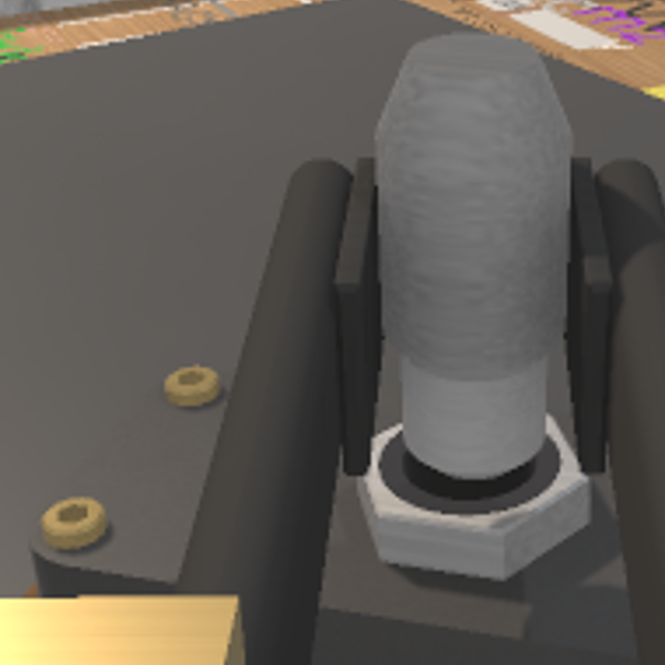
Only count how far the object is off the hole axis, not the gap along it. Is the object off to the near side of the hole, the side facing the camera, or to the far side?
near
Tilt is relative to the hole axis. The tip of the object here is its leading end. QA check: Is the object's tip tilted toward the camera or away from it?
The tip is tilted 2° away from the camera.
